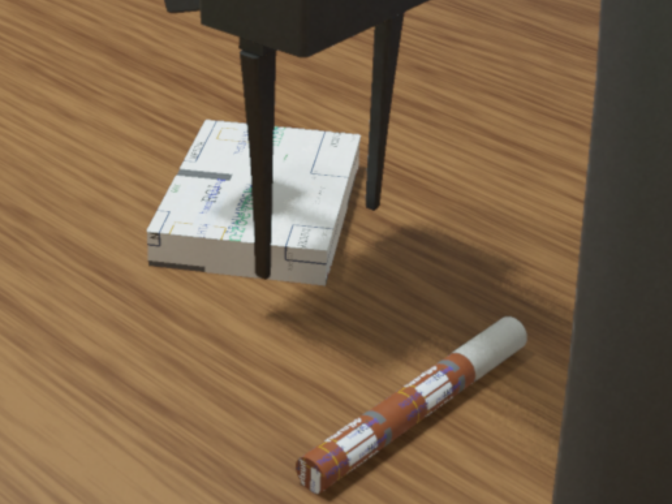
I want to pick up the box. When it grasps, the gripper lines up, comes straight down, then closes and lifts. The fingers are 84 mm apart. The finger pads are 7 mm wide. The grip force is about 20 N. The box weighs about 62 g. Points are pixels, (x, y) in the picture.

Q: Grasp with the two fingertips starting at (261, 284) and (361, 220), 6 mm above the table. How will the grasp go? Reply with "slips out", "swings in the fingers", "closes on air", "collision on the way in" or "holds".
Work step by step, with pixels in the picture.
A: Way in: clear.
The fingers overlap it by 14 mm from their tips.
They meet a corner or a slope.
That's too steep for friction to hold.
Answer: slips out
